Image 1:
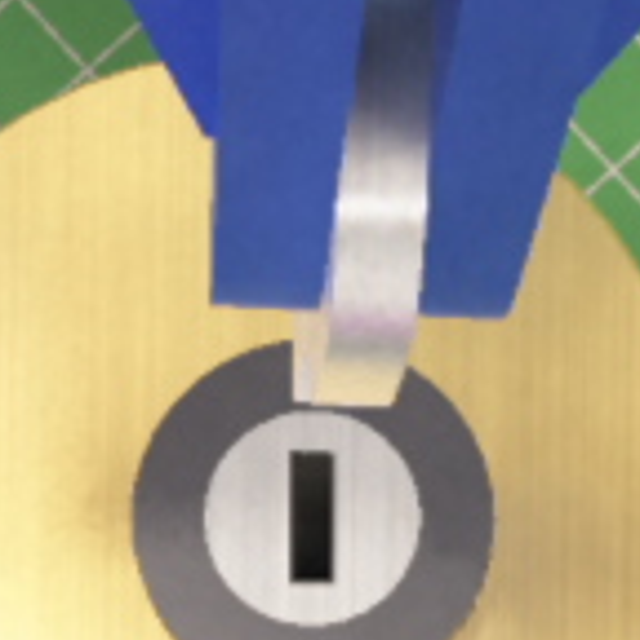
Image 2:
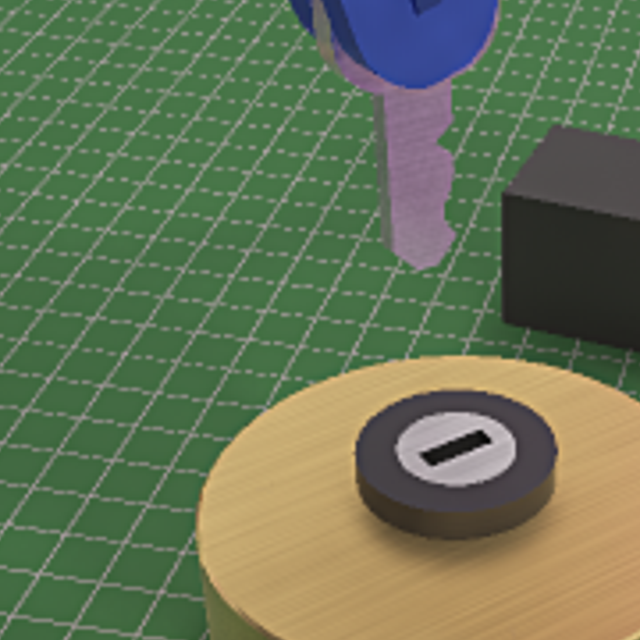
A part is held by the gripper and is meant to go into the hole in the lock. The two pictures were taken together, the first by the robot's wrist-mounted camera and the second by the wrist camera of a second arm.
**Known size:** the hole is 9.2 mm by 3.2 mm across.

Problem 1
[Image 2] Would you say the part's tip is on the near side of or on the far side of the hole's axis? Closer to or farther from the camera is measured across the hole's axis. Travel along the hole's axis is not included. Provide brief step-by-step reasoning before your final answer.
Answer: Image 2: tip at (422, 263), hole at (456, 448)
Image 1: tip at (315, 345), hole at (312, 518)
Let g be the gap along the axis, d the offset away from image 2's camera, and s the offset to the right in image 2
s ≈ -3.5 mm
In image 2 it looks 20.8 mm out along the axis: 0.79 g + 0.61 d + 0.01 s = 20.8
In image 1 it looks 9.6 mm out along the axis: 0.23 g - 0.61 d - 0.76 s = 9.6
Solving: g = 27.2 mm, d = -1.1 mm
Answer: Near side

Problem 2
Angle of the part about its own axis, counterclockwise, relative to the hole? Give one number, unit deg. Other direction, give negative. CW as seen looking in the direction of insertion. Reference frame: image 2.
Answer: -1

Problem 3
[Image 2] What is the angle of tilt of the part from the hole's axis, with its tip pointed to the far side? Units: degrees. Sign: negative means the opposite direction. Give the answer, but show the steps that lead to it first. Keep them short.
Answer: Tip at (422, 263)
10 mm back along its center line: (418, 181)
If it were straight, that would be at (420, 185)
The difference has a component of 4.3 px to the far side
At about 4.56 px/mm, that's 4.3 / 4.56 = 0.9 mm
Its top leans asin(0.9 / 10) = 5° that way, so its tip points to the near side
Answer: -5

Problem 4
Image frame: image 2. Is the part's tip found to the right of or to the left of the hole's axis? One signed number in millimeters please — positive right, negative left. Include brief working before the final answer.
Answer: Tip at (422, 263), hole at (456, 448)
Gap along the axis ≈ 27.3 mm
Pushed straight in, it lands at (428, 454)
Its miss has a component of 28.8 px left
Scale that way ≈ 8.23 px/mm
Offset = 28.8 / 8.23 = 3.5 mm
Answer: -3.5

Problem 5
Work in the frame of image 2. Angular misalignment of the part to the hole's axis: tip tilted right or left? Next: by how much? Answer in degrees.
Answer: 1° right

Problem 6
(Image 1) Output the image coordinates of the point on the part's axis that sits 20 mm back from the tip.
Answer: (343, 237)

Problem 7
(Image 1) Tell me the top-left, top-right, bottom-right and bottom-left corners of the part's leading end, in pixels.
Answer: (293, 321), (338, 323), (337, 368), (292, 366)

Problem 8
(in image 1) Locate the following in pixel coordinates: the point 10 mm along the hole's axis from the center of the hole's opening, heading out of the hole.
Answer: (308, 481)

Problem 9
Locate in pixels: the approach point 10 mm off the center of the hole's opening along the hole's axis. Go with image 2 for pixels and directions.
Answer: (455, 381)

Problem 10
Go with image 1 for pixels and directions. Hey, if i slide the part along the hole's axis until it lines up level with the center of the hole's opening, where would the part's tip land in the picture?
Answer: (324, 465)

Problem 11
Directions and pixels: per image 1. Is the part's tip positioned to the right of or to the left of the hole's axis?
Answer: Right

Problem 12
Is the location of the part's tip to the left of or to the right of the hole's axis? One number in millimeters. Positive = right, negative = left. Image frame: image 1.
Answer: 0.9
